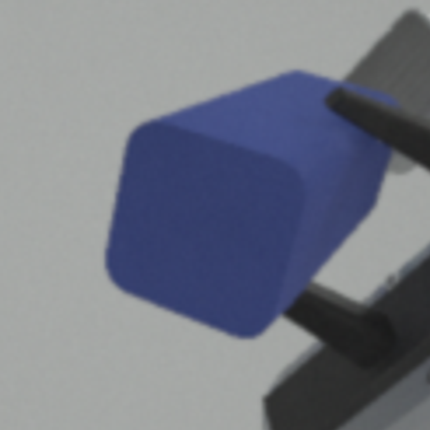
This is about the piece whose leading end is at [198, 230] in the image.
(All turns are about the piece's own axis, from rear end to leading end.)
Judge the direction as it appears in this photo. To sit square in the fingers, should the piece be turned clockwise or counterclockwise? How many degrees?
clockwise, 28°
